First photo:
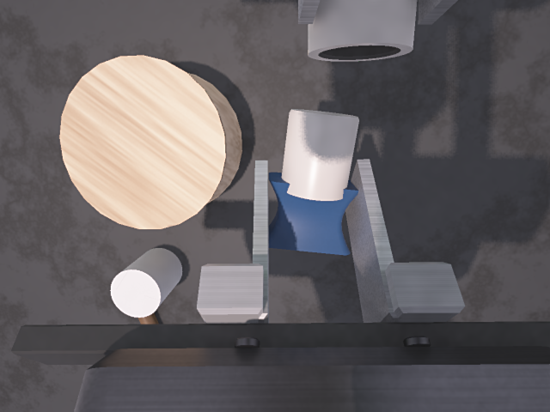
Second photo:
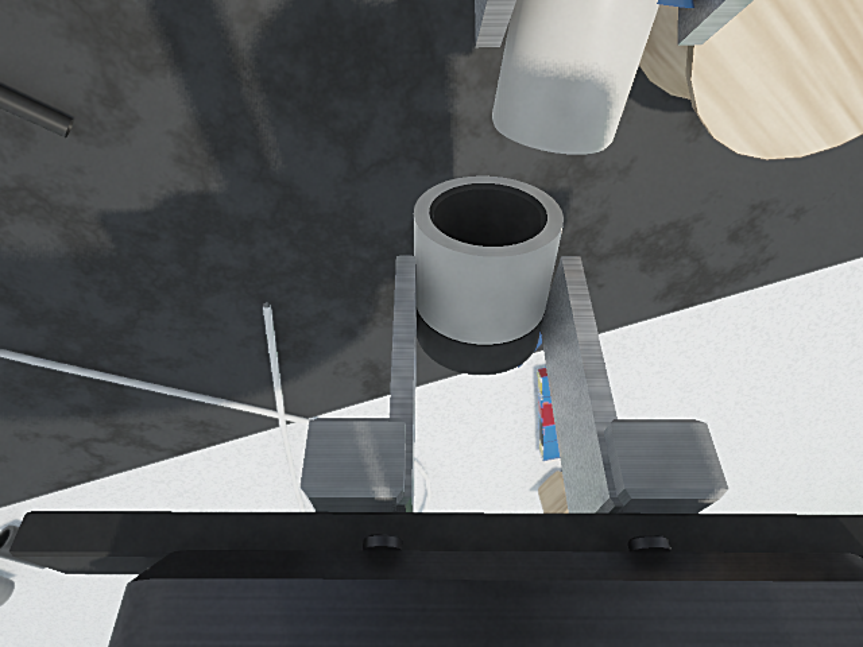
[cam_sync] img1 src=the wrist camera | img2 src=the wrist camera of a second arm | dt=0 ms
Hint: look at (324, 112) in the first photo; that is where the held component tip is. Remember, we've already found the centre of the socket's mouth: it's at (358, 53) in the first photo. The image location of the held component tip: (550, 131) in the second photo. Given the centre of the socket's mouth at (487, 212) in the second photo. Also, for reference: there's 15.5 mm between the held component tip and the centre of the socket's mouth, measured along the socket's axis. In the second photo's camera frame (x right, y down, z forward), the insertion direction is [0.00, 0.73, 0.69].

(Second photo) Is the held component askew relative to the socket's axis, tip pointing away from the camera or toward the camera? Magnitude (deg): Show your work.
If it were straight, the held component would be seen about 67° from end-on
It's seen about 72° from end-on
Its tail end leans 72 - 67 = 5° away from the camera, so its tip points toward the camera
Answer: toward, 5°
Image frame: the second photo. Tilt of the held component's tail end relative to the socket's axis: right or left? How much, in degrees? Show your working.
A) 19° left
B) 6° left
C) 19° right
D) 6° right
Tip at (550, 131)
10 mm back along its center line: (567, 65)
If it were straight, that would be at (561, 66)
The difference has a component of 6.6 px right
At about 6.81 px/mm, that's 6.6 / 6.81 = 1.0 mm
Its tail end leans asin(1.0 / 10) = 6° that way, so its tip points left
Answer: D
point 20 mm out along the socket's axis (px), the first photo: (354, 128)
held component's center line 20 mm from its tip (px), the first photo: (314, 181)
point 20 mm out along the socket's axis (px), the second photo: (498, 102)
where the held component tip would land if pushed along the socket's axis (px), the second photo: (536, 213)
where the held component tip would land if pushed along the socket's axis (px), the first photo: (326, 53)
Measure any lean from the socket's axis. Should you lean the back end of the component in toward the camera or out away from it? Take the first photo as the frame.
toward
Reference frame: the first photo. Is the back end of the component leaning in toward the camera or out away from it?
away
